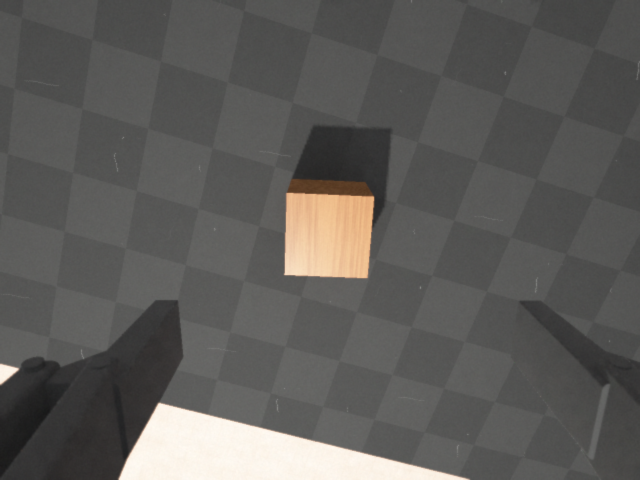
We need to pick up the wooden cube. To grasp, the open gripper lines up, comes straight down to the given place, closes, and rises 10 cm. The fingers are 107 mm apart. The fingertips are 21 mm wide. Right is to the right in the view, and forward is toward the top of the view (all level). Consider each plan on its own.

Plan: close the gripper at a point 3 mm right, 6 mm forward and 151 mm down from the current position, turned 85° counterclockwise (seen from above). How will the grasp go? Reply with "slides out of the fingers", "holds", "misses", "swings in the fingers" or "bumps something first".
holds

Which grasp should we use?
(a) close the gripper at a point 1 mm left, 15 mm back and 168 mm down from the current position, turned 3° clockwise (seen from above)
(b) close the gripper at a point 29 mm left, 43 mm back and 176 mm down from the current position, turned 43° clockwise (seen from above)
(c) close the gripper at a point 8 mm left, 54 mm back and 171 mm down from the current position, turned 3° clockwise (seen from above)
(a)
